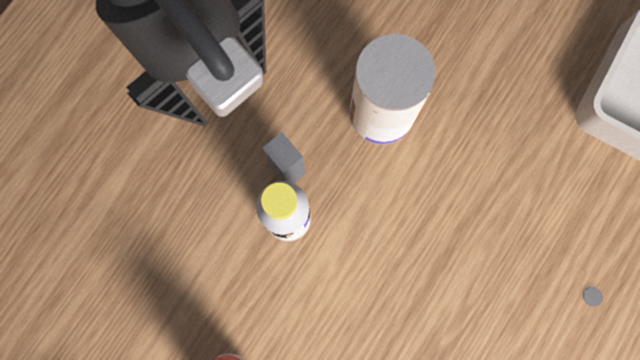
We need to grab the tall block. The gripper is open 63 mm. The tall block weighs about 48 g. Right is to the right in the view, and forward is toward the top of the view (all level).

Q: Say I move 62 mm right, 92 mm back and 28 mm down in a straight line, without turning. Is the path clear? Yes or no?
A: No
